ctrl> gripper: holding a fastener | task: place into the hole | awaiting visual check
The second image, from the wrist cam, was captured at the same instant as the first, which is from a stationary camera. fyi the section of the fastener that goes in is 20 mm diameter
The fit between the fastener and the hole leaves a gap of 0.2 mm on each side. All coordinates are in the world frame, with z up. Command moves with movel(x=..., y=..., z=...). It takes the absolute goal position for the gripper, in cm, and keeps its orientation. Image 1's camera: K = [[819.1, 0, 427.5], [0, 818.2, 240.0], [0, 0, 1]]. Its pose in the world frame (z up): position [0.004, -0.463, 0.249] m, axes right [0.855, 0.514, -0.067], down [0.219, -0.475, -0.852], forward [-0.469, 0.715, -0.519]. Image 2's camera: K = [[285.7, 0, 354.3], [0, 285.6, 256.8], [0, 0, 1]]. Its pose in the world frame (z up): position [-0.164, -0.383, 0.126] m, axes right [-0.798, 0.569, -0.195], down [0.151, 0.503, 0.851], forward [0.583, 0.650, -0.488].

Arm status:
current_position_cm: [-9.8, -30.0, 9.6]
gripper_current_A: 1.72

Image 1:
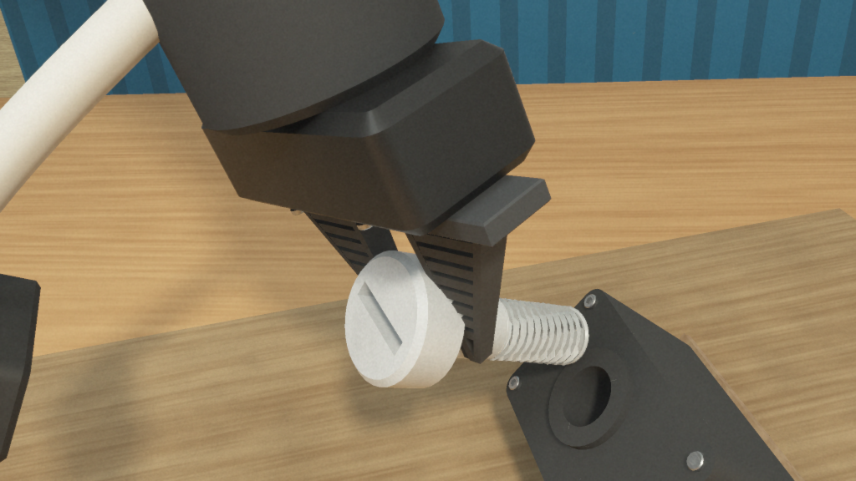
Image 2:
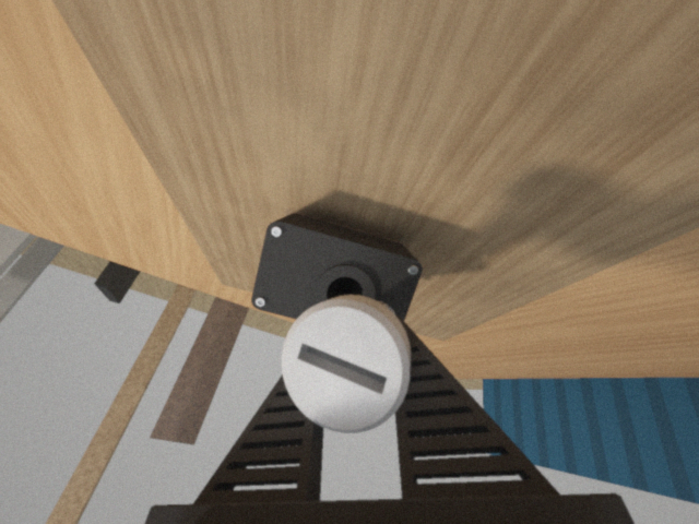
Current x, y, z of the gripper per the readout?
[-9.8, -30.0, 9.6]
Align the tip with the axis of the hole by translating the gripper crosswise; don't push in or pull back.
movel(x=-8.7, y=-31.8, z=9.1)
